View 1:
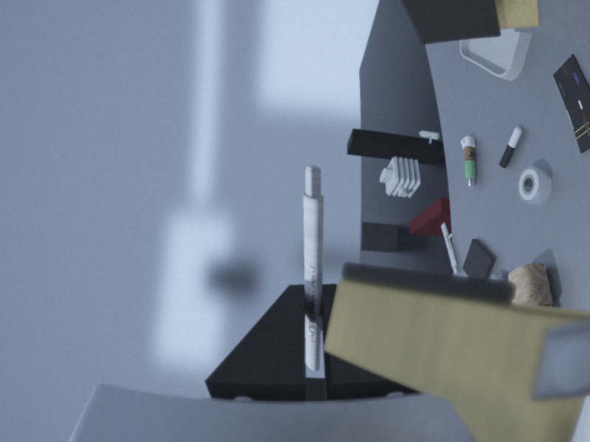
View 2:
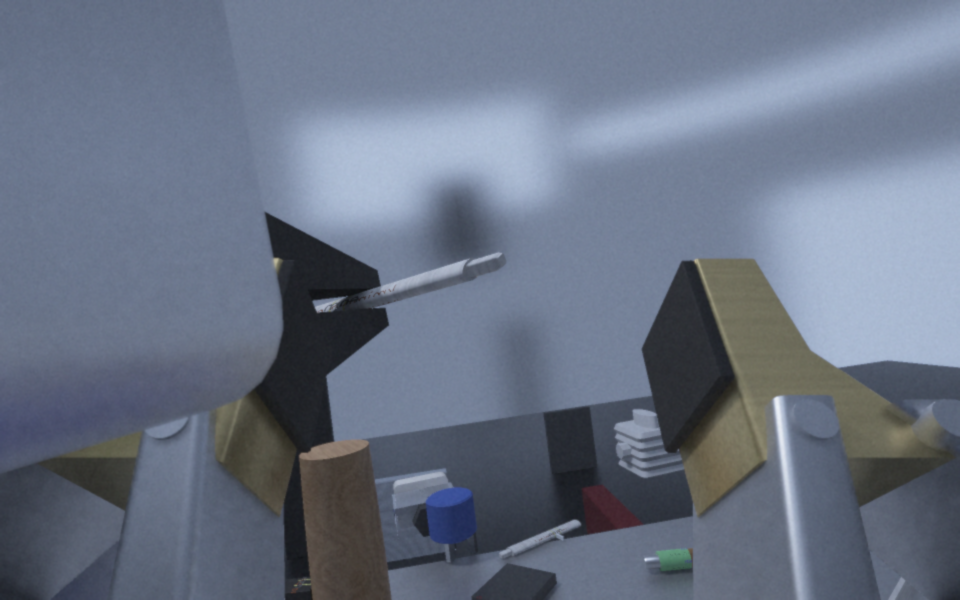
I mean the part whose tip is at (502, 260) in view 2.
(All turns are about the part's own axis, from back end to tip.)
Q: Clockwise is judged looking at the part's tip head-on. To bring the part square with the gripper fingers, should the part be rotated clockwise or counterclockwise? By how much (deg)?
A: Clockwise, 20°
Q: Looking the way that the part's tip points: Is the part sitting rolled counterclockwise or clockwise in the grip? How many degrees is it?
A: Clockwise, 20°
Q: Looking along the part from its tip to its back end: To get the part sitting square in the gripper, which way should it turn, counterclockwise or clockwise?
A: Clockwise
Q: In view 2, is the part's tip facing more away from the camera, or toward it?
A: Toward
